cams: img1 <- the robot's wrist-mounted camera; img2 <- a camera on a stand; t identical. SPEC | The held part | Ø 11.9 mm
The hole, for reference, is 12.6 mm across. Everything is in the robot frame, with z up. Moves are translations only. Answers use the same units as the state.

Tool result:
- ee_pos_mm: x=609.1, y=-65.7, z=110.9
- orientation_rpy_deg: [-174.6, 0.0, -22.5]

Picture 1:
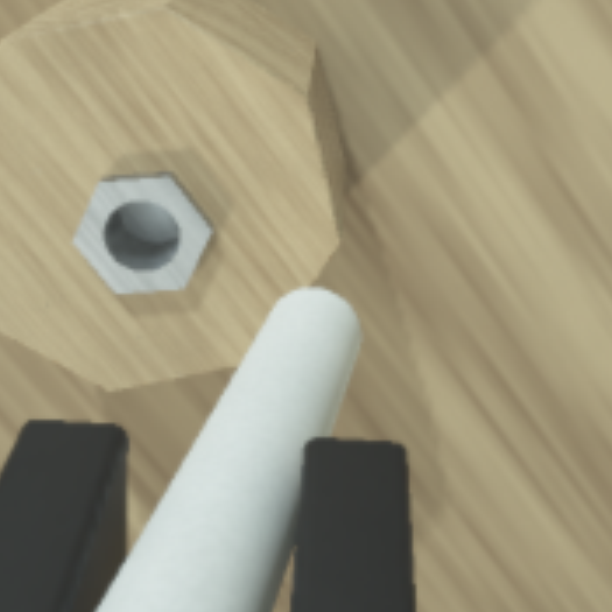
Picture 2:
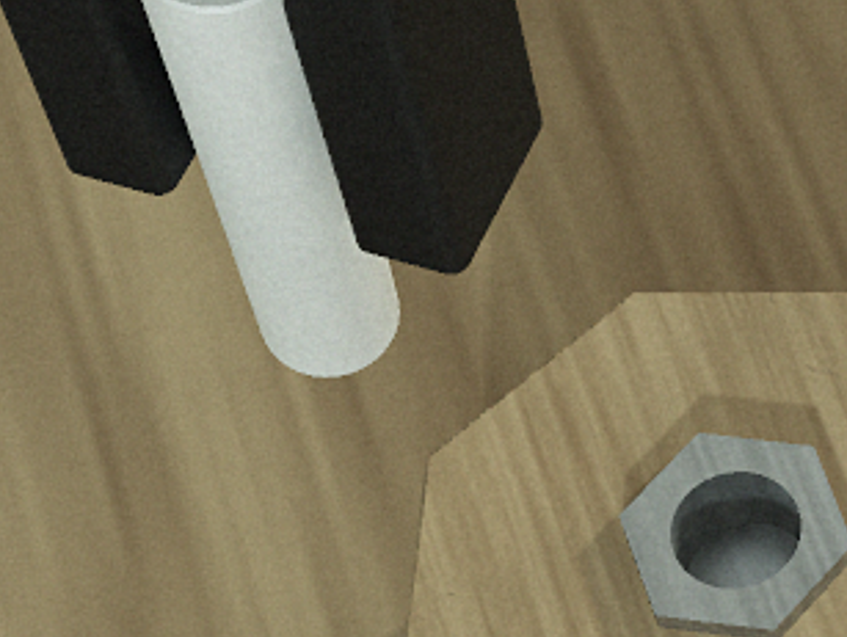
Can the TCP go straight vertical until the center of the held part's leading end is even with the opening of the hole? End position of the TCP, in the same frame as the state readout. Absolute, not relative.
x=609.1, y=-65.7, z=71.8
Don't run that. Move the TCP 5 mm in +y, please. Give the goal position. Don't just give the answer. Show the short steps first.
Now at x=609.1, y=-65.7, z=110.9
Move by x=0.0, y=5.0, z=0.0
x: 609.1 + 0.0 = 609.1
y: -65.7 + 5.0 = -60.7
z: 110.9 + 0.0 = 110.9
So: x=609.1, y=-60.7, z=110.9
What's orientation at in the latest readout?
[-174.6, 0.0, -22.5]
